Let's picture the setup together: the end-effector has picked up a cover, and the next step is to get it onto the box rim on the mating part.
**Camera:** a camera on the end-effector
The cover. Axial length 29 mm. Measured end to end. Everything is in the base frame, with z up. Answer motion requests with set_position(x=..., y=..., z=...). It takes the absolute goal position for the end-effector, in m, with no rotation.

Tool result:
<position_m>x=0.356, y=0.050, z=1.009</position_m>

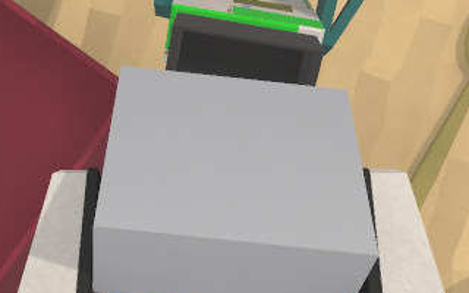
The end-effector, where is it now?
x=0.356, y=0.050, z=1.009

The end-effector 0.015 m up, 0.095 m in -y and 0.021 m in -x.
set_position(x=0.335, y=-0.045, z=1.024)
